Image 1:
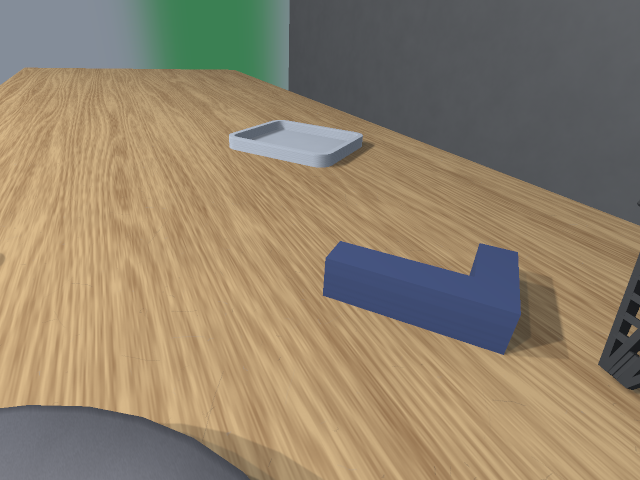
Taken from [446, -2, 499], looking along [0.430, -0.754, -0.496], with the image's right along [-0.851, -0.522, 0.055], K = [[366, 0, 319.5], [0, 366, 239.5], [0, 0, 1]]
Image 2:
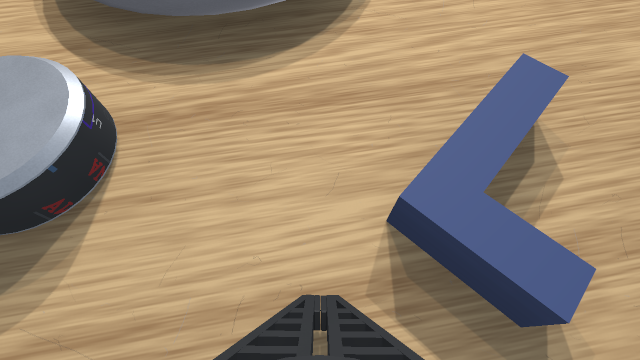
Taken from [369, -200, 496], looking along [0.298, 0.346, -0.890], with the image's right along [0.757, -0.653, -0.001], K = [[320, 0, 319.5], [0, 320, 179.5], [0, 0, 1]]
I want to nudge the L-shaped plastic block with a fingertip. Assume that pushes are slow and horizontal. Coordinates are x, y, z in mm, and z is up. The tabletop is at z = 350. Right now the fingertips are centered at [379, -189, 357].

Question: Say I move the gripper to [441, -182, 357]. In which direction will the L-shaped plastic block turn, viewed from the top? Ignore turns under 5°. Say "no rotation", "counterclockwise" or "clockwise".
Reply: clockwise
